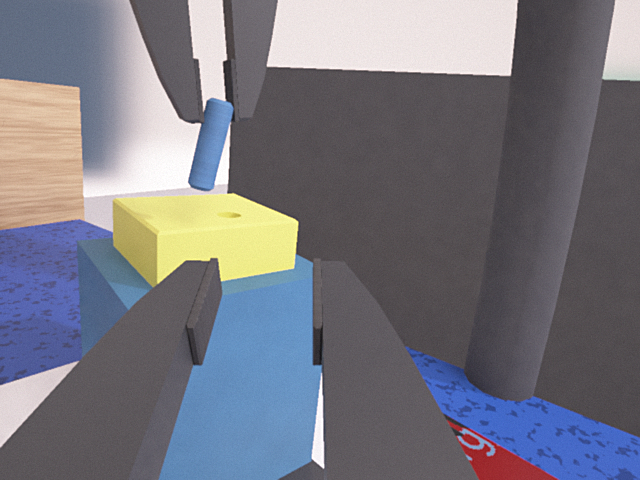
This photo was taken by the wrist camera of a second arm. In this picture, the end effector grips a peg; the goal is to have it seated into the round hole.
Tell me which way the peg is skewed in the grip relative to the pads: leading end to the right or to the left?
Left

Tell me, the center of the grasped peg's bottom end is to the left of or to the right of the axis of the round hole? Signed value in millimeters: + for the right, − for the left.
-12.9

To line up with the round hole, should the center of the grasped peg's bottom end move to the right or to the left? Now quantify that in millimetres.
Right, 12.9 mm

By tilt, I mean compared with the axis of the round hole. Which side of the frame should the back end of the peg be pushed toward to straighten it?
Left

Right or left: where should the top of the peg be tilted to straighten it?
left

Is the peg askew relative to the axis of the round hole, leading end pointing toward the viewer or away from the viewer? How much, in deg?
Toward, 3°

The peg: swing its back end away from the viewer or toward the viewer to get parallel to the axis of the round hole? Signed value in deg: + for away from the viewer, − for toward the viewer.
-3

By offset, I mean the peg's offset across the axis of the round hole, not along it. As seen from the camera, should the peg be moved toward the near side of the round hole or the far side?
far

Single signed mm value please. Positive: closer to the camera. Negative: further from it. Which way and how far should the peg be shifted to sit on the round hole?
-24.7

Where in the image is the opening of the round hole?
(229, 214)

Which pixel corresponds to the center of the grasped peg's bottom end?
(199, 189)

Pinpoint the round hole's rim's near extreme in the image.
(229, 217)

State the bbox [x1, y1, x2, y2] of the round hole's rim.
[216, 212, 241, 218]

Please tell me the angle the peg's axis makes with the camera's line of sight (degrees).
82°

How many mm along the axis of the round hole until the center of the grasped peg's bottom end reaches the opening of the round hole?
16.3 mm

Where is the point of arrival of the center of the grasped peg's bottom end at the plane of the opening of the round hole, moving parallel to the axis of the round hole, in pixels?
(198, 227)

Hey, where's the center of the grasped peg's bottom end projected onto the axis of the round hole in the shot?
(230, 180)
